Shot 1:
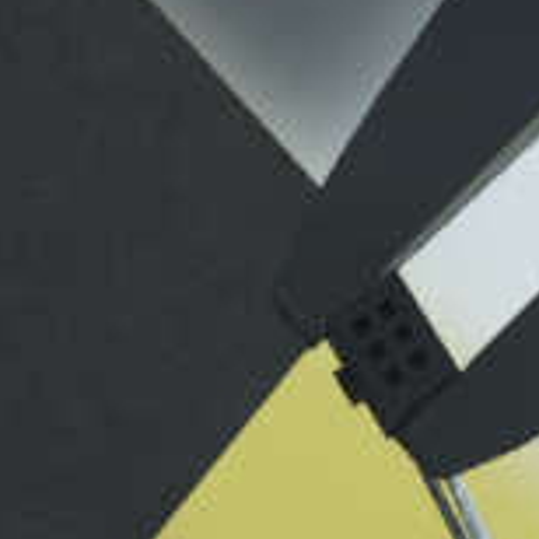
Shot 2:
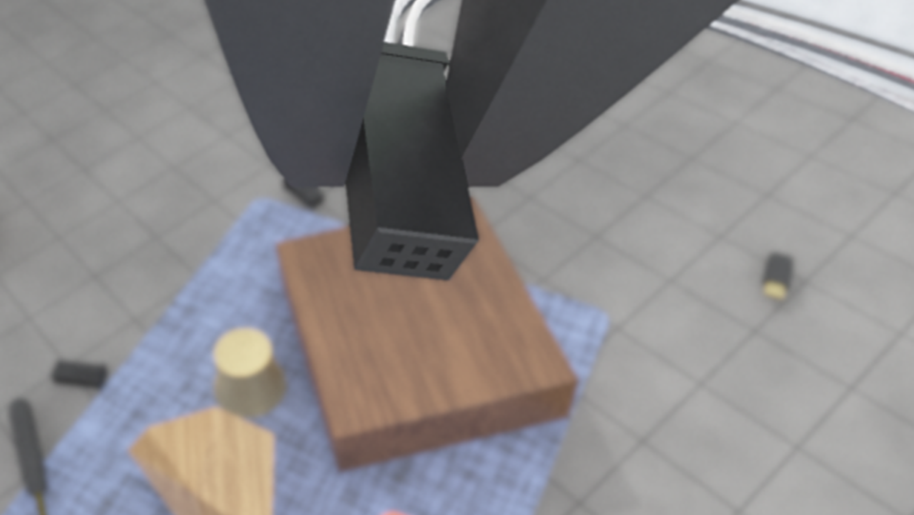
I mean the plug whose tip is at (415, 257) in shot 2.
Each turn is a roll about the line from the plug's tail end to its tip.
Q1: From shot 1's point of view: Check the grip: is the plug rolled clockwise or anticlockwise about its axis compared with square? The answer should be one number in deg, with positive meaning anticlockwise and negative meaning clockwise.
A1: -11
